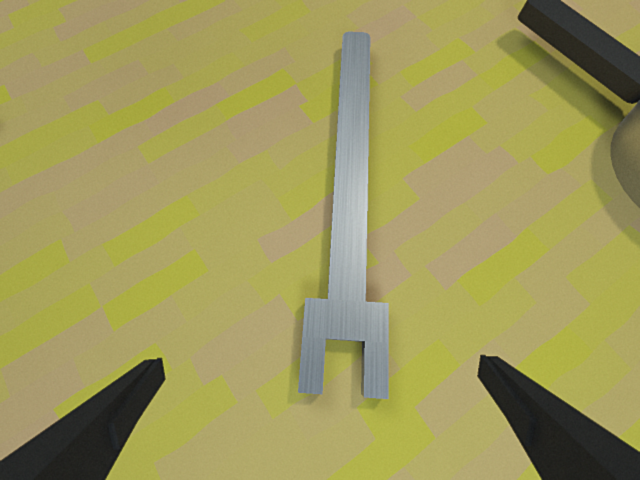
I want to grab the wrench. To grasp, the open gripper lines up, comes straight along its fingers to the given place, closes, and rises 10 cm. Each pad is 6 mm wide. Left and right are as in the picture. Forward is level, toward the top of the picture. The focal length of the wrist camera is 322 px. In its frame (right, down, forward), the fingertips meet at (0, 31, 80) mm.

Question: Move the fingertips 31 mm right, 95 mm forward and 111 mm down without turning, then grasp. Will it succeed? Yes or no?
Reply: Yes
